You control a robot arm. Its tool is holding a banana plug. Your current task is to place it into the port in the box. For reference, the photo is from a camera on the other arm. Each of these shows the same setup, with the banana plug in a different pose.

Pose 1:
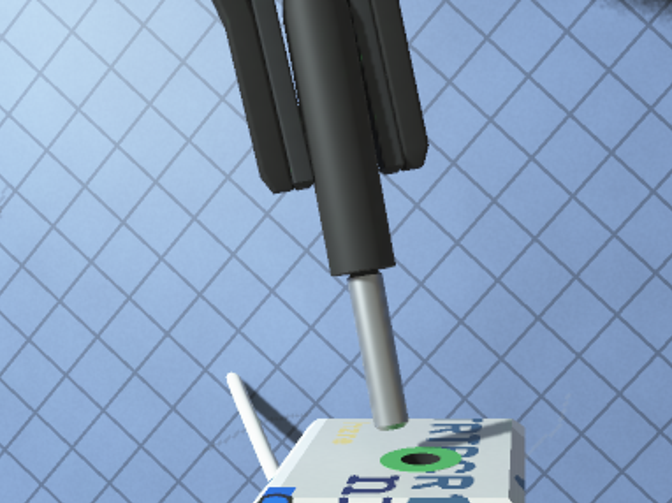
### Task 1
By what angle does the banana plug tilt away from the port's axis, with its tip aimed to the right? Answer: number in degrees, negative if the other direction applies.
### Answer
8

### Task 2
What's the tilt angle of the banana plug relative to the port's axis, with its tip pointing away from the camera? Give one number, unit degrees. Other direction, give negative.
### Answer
-10

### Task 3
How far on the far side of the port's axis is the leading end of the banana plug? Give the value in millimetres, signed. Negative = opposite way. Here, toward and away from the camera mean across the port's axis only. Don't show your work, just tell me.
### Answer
2.6

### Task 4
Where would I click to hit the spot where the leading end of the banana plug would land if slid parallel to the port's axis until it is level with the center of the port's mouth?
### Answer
(393, 453)

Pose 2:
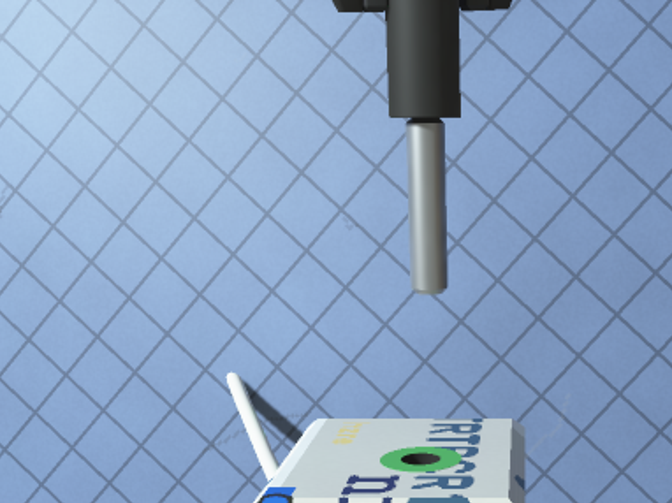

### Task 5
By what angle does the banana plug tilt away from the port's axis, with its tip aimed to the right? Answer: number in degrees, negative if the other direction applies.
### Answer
0

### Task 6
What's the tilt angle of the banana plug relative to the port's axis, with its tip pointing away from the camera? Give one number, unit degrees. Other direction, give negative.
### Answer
0

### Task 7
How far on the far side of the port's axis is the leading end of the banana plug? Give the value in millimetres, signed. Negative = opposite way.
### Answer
-1.0

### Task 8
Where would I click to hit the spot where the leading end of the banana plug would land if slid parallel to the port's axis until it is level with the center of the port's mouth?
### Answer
(433, 461)

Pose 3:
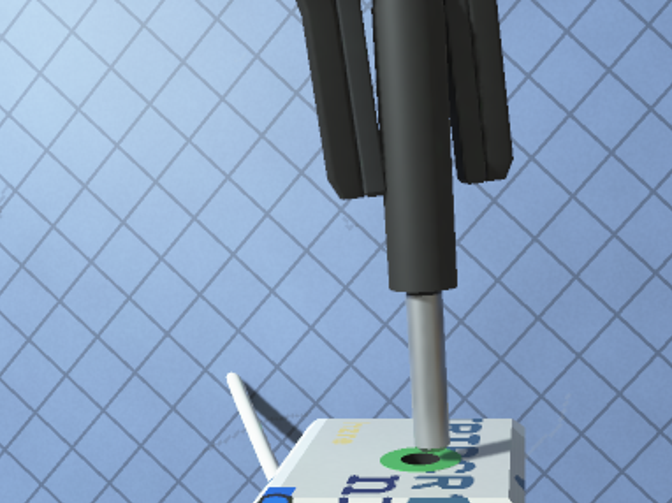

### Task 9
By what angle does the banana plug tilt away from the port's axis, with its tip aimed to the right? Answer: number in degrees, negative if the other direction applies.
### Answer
2

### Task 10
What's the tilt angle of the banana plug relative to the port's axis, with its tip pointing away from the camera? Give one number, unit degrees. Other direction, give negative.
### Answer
-1

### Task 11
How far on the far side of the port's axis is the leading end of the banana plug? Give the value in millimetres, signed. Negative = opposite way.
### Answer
-1.0

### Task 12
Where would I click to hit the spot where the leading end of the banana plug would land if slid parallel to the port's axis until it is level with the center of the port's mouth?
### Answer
(432, 461)

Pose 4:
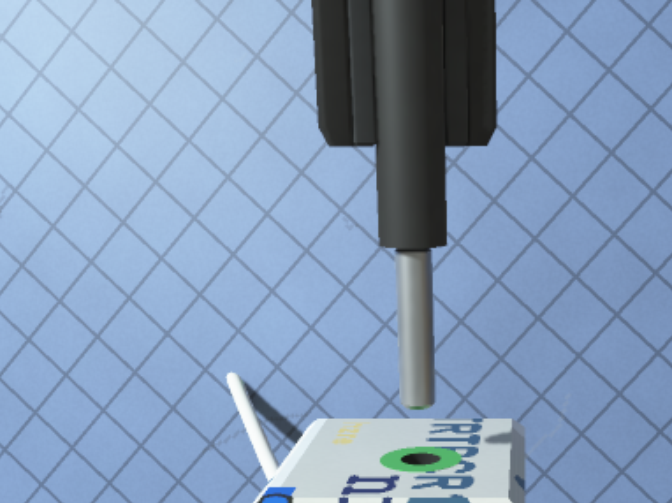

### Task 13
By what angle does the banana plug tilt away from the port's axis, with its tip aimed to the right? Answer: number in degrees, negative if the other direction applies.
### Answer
0

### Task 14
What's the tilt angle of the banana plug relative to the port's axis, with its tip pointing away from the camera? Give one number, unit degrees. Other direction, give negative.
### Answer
0

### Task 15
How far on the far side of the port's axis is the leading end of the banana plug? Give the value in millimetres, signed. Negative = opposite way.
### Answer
1.3

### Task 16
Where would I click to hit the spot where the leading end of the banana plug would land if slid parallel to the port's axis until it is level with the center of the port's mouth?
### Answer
(419, 455)

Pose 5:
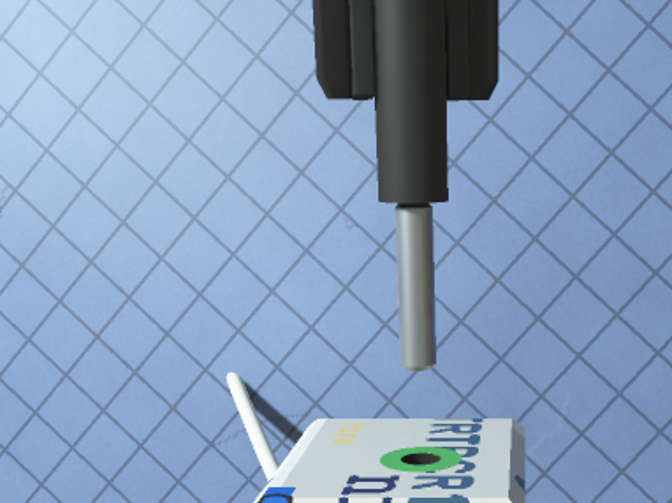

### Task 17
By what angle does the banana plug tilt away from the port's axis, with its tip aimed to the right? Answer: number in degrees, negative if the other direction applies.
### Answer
0

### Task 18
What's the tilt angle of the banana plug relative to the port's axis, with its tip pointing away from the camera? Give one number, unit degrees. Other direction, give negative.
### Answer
0

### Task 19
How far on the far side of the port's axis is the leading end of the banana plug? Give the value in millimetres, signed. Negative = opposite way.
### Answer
0.0

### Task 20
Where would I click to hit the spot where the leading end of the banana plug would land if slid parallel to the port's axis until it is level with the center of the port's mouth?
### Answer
(420, 459)

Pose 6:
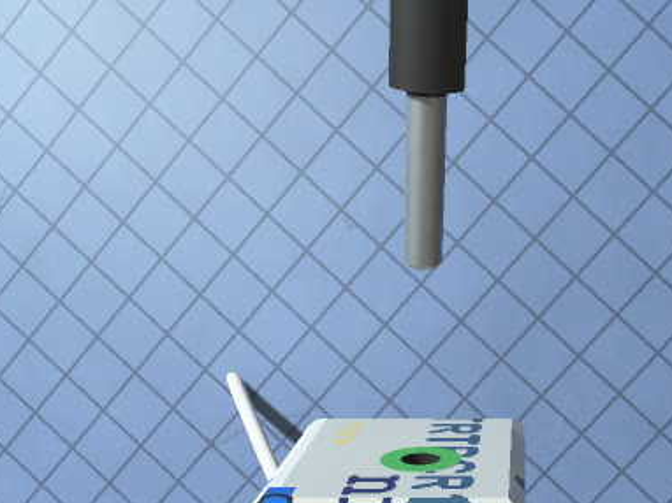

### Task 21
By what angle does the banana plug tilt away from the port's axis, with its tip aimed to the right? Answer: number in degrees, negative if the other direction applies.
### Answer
-3

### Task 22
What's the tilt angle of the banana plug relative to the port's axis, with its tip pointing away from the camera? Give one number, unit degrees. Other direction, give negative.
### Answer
11

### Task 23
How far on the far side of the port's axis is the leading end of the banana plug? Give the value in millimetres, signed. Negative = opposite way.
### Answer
-2.7

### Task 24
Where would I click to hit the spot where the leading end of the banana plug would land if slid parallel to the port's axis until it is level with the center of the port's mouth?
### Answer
(428, 466)

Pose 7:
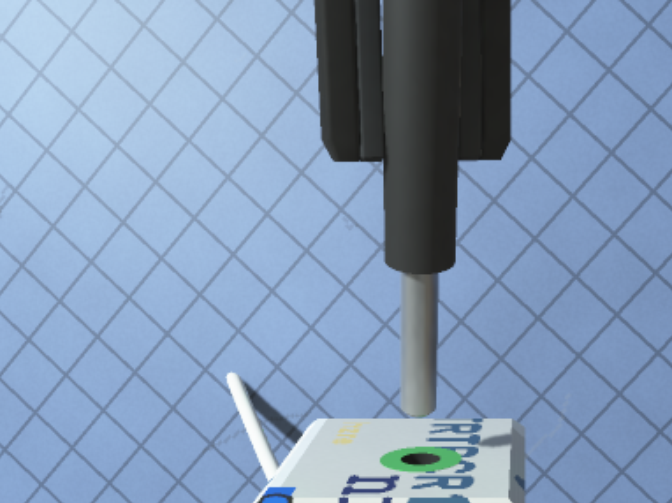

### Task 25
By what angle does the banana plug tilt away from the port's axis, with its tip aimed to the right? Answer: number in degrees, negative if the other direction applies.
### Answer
-2

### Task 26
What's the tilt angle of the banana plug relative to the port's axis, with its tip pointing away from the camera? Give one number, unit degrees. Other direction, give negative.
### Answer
15

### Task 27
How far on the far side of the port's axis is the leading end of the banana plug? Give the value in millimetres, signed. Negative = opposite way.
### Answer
1.1

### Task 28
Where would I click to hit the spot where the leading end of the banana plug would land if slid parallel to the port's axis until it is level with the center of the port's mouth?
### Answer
(419, 456)

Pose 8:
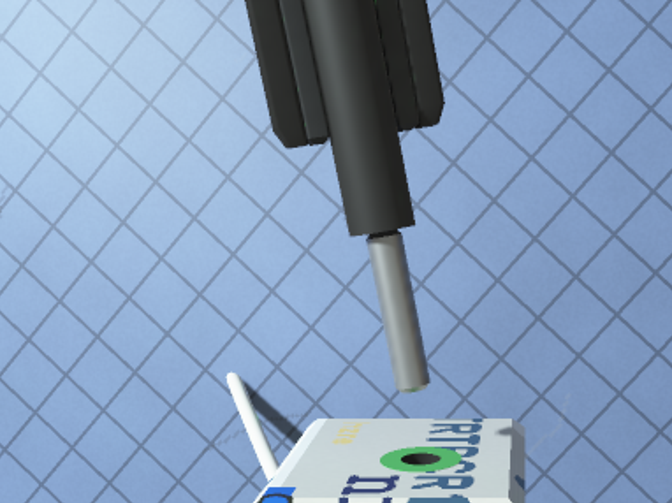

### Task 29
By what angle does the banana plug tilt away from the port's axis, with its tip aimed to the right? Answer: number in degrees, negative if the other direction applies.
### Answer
9

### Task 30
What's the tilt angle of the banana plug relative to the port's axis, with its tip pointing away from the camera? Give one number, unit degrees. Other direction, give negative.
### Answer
-4

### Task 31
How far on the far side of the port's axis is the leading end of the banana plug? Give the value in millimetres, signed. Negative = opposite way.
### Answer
2.9

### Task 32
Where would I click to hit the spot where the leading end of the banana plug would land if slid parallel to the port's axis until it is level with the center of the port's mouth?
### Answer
(415, 451)
